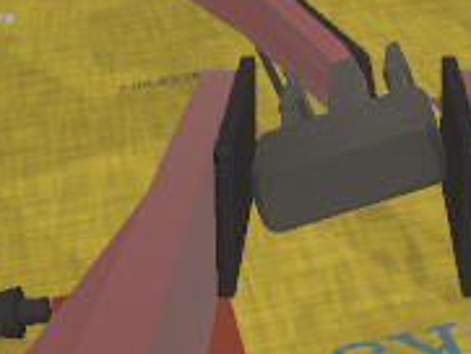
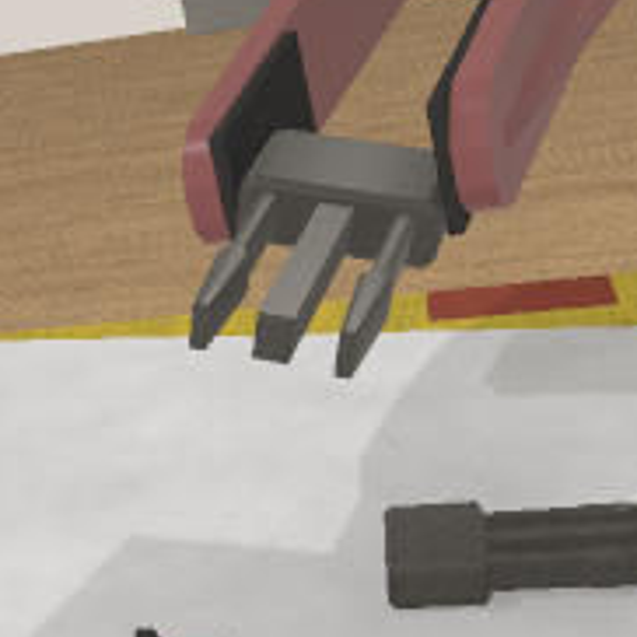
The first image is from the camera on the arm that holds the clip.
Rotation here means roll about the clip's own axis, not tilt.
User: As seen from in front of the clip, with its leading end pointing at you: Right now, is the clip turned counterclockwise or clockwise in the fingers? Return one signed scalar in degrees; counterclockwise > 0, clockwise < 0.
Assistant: -18
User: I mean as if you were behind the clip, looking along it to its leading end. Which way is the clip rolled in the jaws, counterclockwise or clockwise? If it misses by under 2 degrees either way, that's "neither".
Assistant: counterclockwise
